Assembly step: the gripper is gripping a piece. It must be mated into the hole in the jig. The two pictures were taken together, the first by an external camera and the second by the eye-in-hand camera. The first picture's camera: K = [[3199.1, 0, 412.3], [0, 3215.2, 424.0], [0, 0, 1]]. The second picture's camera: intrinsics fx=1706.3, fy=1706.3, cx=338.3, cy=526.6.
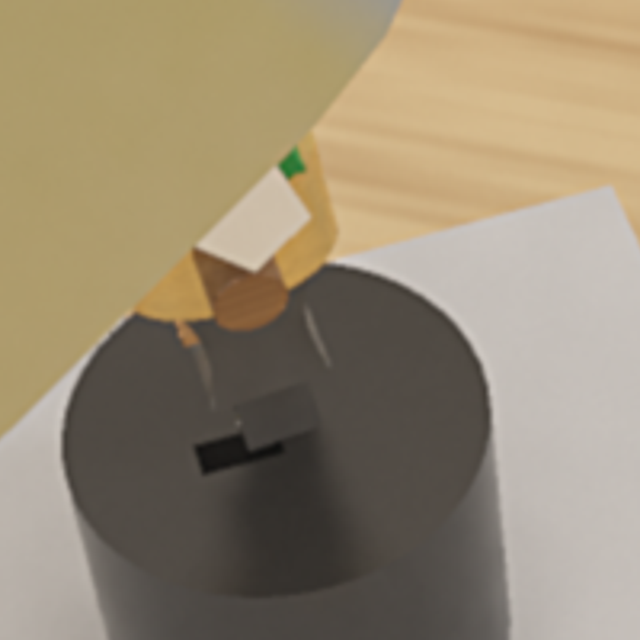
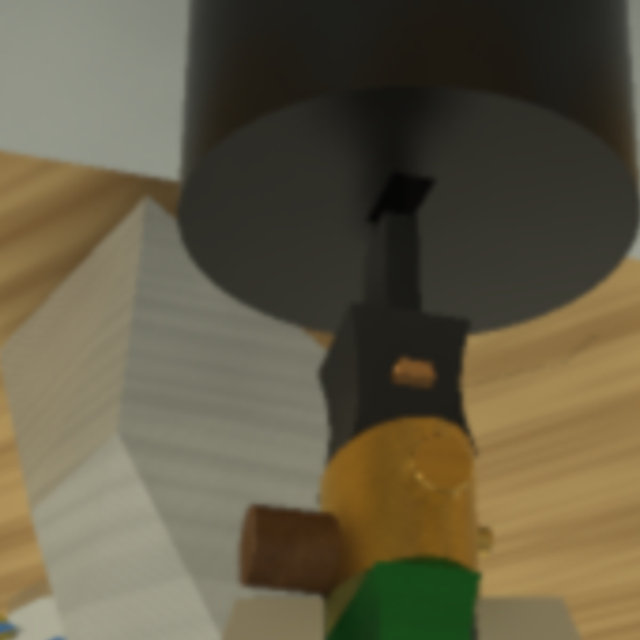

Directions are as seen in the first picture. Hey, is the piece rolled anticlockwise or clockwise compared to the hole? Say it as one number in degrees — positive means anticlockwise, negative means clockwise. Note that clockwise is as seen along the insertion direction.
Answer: +1
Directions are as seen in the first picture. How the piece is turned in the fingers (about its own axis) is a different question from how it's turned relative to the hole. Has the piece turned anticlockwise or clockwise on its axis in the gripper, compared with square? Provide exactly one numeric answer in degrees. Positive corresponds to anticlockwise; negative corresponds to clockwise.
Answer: -15
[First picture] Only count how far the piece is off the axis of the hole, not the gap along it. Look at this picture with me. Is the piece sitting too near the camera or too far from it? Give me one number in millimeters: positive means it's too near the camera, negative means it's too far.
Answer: -0.8 mm
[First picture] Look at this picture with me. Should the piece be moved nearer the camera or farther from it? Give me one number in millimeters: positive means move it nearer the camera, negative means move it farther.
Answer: +0.8 mm
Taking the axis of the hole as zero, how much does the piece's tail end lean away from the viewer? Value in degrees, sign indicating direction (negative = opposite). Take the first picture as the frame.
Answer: -1
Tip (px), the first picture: (281, 426)
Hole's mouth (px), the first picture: (239, 449)
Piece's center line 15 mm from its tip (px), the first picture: (245, 310)
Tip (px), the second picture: (389, 237)
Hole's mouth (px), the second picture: (400, 201)
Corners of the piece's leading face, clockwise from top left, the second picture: (385, 210), (418, 215), (394, 263), (362, 258)
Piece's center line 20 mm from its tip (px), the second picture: (395, 463)
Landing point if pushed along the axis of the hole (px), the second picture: (389, 228)
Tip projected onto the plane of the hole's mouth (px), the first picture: (282, 433)
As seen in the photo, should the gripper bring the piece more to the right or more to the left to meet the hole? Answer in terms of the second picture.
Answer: It should bring it more to the right.
